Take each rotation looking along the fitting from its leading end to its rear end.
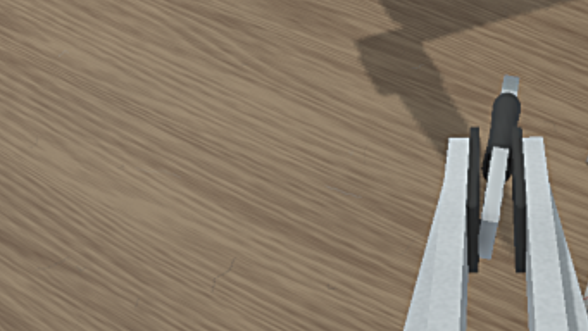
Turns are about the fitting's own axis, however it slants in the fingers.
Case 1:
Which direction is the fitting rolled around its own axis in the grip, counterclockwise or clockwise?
Counterclockwise
